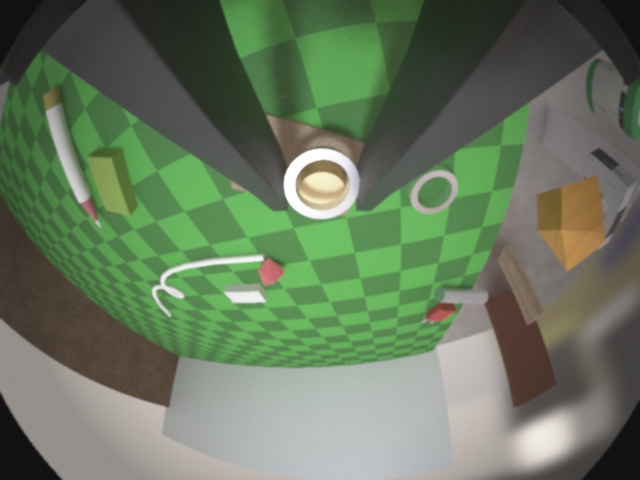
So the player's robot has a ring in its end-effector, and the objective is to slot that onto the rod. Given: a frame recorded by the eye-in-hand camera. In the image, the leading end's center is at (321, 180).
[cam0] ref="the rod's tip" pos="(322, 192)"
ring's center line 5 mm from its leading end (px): (322, 183)
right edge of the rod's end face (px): (345, 192)
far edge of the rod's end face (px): (322, 210)
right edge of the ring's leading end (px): (356, 179)
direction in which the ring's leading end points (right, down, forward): [-0.06, -0.55, 0.84]
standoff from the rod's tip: 5.8 mm
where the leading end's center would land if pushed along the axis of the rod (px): (321, 174)
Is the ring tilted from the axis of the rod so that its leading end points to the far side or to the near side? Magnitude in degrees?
11 deg to the far side
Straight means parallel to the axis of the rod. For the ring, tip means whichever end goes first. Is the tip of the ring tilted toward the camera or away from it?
away
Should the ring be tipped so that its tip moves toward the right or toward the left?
Its tip should move toward the right.
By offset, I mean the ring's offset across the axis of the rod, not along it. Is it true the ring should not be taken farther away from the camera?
No
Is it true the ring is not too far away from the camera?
Yes
